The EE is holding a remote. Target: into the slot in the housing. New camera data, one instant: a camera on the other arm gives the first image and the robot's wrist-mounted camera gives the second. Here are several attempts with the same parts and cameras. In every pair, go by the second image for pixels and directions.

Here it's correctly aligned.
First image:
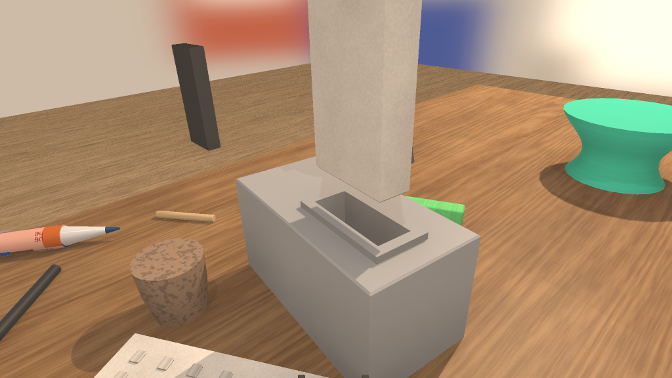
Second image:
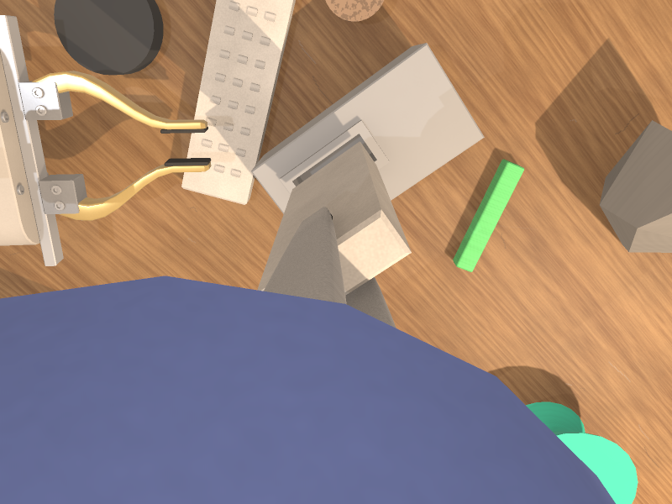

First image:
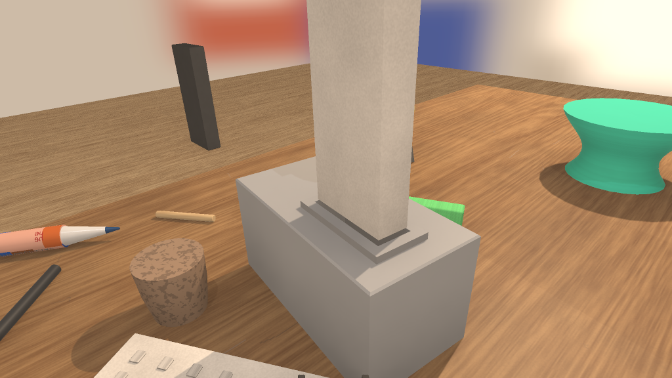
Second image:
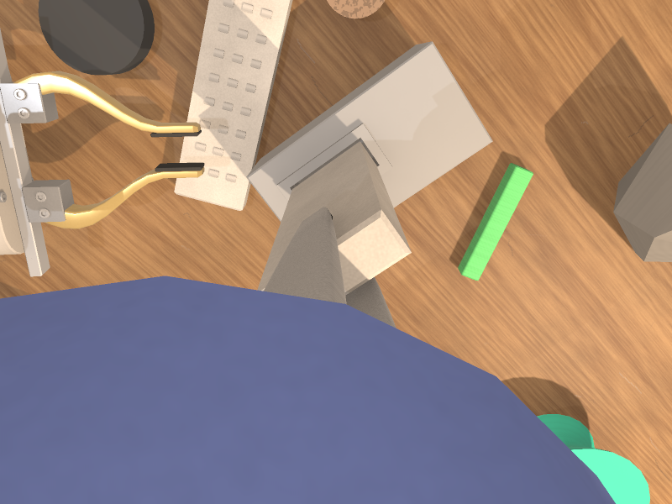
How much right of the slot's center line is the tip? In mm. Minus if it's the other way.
0
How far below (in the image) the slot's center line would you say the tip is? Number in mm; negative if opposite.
0
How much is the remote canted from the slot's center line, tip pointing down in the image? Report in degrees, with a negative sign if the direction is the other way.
0.3
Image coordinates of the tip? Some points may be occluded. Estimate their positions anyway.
(334, 176)
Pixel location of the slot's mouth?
(334, 176)

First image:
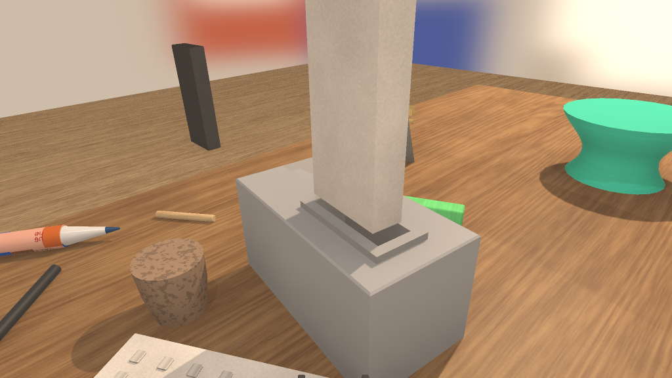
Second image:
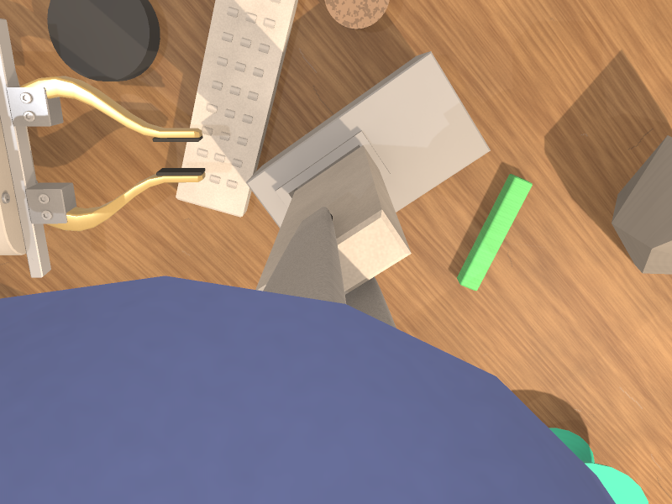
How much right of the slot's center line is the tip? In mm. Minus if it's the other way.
2
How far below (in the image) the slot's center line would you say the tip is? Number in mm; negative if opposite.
-2
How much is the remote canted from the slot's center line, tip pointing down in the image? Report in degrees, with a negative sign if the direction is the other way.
-0.5
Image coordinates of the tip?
(336, 180)
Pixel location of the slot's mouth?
(332, 183)
